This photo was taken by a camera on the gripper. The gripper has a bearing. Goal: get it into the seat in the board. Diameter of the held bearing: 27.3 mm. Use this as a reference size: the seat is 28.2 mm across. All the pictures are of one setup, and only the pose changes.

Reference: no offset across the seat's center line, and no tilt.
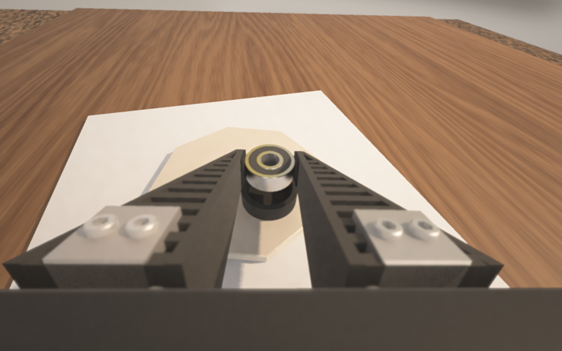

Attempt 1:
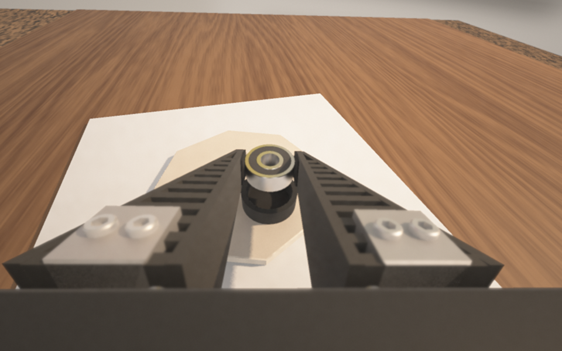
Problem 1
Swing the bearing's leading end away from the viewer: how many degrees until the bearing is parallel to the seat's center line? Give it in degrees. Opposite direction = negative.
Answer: 0
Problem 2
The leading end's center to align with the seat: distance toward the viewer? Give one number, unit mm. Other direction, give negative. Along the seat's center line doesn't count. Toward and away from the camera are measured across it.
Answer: 0
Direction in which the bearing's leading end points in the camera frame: [-0.05, 0.69, 0.72]
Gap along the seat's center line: 15 mm

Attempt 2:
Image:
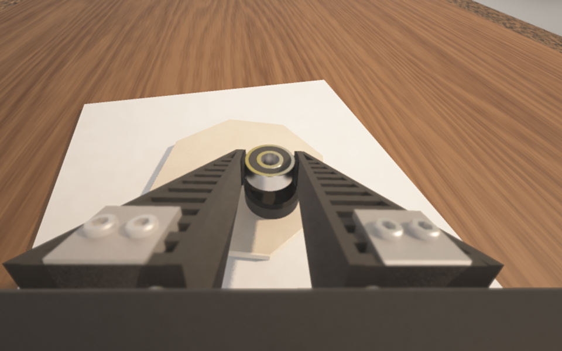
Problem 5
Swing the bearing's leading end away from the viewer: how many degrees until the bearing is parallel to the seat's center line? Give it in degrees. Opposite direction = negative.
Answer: 6
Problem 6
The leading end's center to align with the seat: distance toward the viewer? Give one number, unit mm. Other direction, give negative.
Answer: 0
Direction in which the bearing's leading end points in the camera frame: [-0.06, 0.72, 0.70]
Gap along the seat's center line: 11 mm

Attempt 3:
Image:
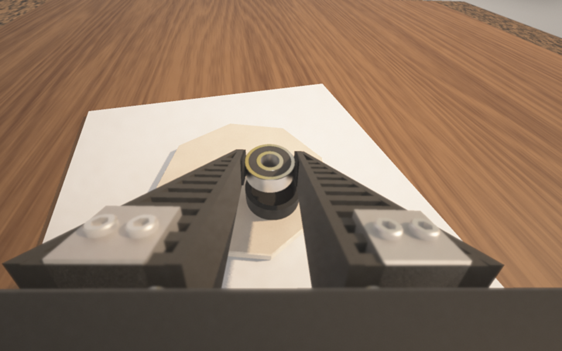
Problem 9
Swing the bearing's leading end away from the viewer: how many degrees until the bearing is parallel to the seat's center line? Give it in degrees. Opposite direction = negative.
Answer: 0
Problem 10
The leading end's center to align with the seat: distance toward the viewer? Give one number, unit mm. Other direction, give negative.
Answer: -1
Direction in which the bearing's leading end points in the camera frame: [-0.06, 0.65, 0.76]
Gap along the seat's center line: 13 mm
